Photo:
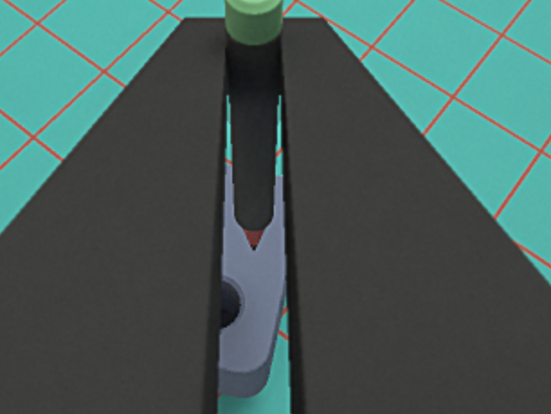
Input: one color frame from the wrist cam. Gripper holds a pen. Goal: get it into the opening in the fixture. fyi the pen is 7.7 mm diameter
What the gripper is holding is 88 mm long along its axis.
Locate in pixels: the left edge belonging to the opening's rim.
[189, 304]
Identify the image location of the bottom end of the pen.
[253, 249]
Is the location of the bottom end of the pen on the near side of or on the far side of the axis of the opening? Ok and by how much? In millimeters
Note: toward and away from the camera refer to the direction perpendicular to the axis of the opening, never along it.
far side, 7.0 mm
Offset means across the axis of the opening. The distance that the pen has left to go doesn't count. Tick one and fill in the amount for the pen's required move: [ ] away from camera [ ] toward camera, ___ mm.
Toward camera, 7.0 mm
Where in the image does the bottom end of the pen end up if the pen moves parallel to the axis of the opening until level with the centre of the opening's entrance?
[253, 269]
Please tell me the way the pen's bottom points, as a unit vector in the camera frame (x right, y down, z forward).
[0.00, 0.56, 0.83]
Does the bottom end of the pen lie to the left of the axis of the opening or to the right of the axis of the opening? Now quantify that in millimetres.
right, 8.9 mm
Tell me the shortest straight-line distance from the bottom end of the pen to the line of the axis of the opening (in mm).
11.3 mm
